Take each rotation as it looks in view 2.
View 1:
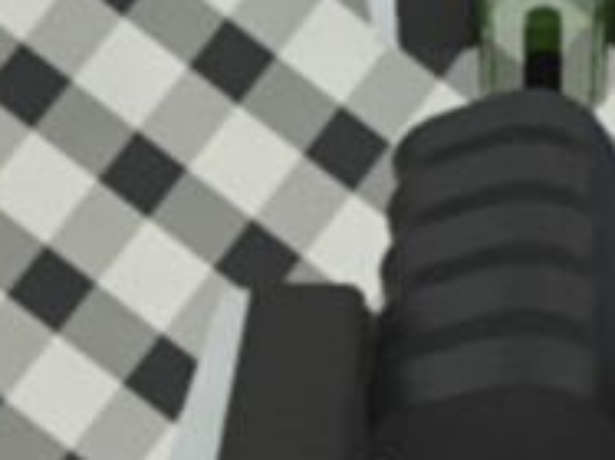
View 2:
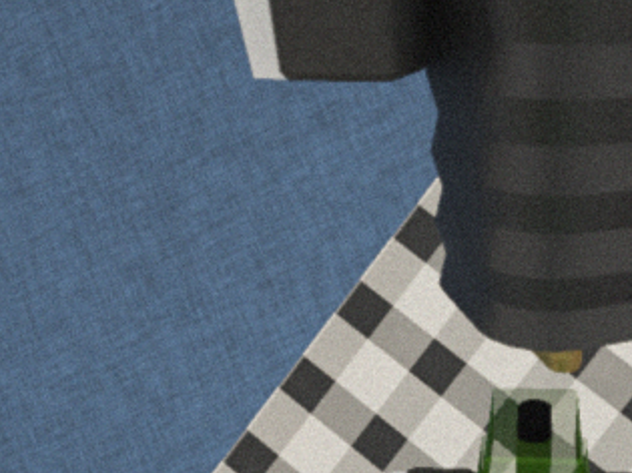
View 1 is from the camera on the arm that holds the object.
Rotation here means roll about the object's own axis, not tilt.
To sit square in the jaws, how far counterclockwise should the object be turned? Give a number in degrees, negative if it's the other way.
-25.6
